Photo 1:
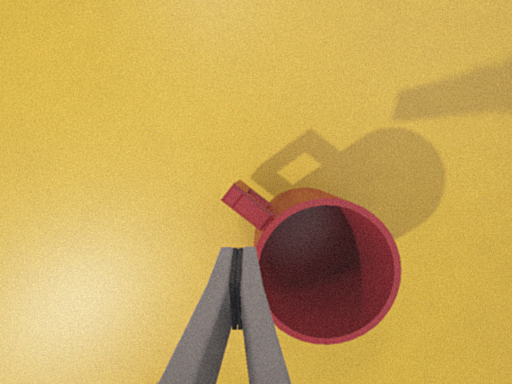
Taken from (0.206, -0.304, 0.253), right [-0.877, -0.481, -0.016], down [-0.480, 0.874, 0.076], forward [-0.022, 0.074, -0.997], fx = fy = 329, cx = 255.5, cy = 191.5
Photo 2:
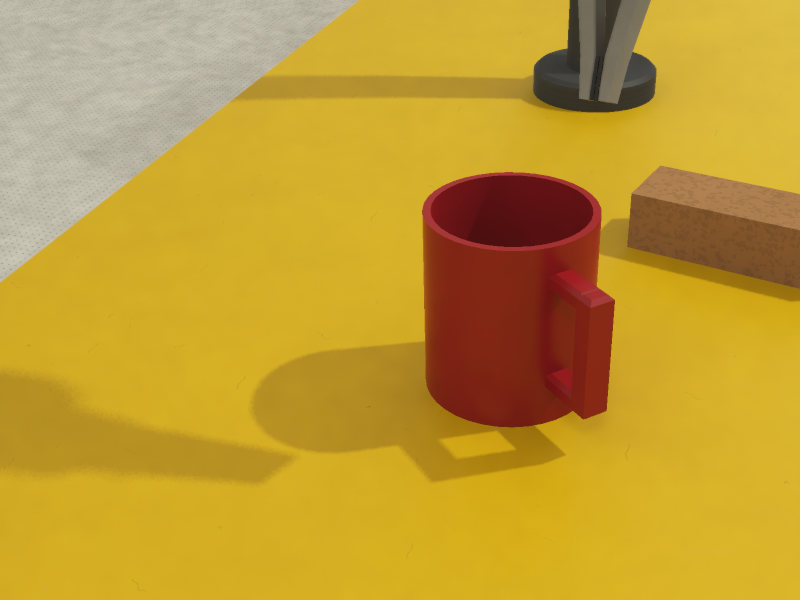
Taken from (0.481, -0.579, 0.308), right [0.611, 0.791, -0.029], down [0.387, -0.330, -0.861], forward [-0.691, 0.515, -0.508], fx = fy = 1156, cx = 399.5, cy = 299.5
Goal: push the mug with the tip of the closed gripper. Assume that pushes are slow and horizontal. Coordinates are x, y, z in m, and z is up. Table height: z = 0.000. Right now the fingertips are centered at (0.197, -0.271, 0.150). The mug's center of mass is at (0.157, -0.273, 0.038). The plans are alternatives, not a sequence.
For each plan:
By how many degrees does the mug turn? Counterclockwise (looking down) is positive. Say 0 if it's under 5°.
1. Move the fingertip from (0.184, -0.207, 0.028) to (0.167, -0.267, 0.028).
-9
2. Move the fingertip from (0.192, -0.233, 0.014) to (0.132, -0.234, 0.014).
26
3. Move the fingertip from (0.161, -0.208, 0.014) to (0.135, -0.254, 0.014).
30
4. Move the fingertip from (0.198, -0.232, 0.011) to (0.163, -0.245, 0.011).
16
